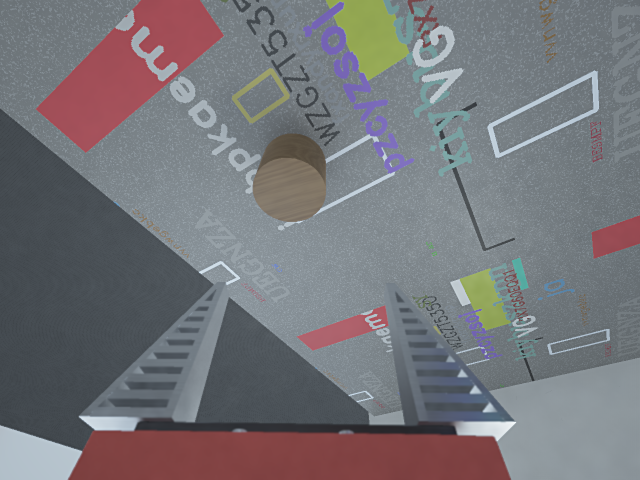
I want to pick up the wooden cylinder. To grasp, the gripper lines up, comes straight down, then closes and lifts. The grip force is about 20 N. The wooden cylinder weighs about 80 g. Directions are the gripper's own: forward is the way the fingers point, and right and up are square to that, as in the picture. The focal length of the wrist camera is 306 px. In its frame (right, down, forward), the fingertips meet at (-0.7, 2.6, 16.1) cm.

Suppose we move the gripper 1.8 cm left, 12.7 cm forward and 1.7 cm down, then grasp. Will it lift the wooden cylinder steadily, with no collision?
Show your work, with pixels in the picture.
Open fingertips: (246, 193) and (340, 193)
Their height above the table: 2.8 cm
Way in: clear.
The fingers overlap it by 2.2 cm from their tips.
Width at the pads: 5.6 cm
Once gripped, the pads press on it about 15° from head-on.
Weight: about 80 g
Center of mass: (292, 177), 1.4 cm horizontally from the middle of where it's gripped
The pads can hold that.
Answer: Yes

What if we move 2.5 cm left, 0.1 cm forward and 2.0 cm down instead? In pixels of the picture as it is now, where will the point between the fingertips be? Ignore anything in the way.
(263, 310)

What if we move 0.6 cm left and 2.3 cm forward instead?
(297, 259)
